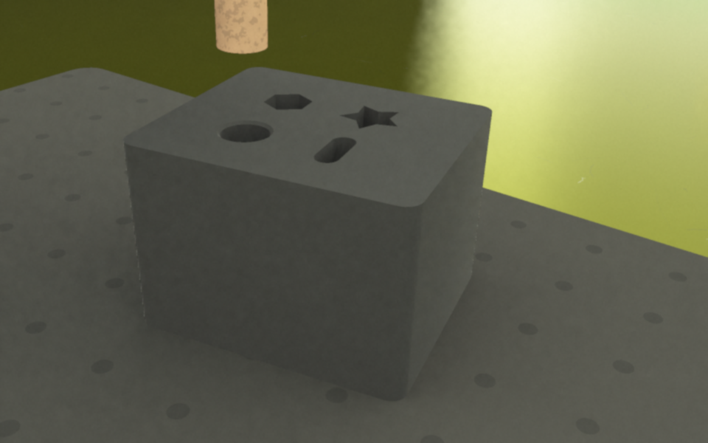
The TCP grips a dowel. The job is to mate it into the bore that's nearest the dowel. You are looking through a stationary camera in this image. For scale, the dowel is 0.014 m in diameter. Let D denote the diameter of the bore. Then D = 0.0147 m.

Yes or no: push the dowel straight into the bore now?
Yes. It's lined up and straight, so push it straight in.
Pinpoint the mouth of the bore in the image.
(245, 131)
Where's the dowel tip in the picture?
(242, 45)
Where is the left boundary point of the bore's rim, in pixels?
(219, 131)
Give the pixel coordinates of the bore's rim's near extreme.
(245, 141)
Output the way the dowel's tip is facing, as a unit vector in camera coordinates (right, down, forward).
[-0.04, 0.87, 0.49]
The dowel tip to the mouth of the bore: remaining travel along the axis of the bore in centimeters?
2.53 cm
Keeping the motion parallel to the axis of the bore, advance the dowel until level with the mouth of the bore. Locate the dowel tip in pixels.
(245, 131)
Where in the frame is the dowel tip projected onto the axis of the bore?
(241, 45)
